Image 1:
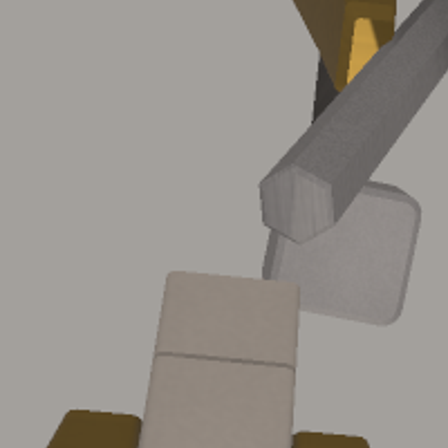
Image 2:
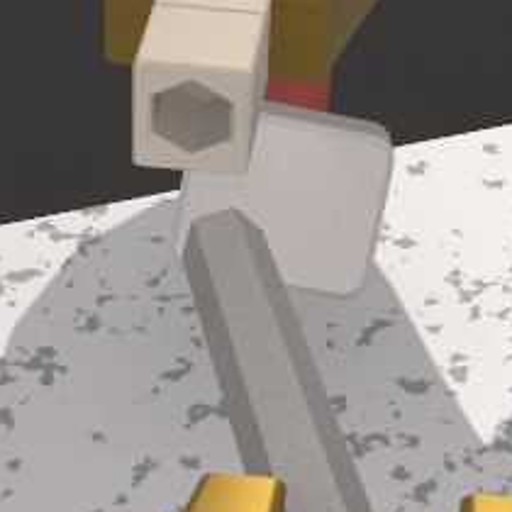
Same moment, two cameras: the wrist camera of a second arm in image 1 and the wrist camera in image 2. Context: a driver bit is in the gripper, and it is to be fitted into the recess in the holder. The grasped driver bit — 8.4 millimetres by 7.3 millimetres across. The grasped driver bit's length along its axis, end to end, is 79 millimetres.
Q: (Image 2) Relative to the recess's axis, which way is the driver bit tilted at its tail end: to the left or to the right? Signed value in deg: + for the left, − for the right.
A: -14

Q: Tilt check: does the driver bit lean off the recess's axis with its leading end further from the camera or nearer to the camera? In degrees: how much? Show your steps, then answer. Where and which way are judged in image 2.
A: Leading end at (221, 241)
30 mm back along its center line: (274, 396)
If it were straight, that would be at (171, 459)
The difference has a component of 66.7 px nearer to the camera
At about 8.55 px/mm, that's 66.7 / 8.55 = 7.8 mm
Its tail end leans asin(7.8 / 30) = 15° that way, so its leading end points further from the camera
=> further, 15°

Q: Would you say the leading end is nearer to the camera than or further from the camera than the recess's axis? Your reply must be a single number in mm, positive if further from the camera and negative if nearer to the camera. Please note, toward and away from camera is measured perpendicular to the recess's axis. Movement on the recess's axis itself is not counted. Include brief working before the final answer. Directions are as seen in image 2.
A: Leading end at (221, 241), recess at (190, 120)
Gap along the axis ≈ 11.8 mm
Pushed straight in, it lands at (237, 171)
Its miss has a component of 39.3 px further from the camera
Scale that way ≈ 7.71 px/mm
Offset = 39.3 / 7.71 = 5.1 mm
=> 5.1

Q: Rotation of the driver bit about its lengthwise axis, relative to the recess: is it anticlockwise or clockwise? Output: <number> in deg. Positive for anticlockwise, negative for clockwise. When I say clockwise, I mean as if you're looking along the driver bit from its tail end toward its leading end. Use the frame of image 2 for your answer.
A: -14

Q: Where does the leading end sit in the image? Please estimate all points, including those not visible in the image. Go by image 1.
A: (295, 206)

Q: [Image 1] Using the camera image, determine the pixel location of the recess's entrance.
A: (228, 331)

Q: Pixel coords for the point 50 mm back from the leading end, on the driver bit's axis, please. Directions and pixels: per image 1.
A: (413, 60)

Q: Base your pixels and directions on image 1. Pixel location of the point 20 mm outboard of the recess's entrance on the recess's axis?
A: (242, 200)

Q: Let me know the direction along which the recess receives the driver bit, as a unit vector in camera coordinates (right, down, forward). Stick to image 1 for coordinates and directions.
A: [-0.01, 0.47, -0.88]

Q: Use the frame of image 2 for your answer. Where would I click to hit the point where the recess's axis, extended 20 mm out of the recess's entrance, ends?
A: (157, 241)

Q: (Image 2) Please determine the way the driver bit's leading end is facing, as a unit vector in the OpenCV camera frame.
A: [-0.31, -0.32, 0.89]

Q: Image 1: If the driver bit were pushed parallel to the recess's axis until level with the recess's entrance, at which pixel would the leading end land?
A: (289, 285)
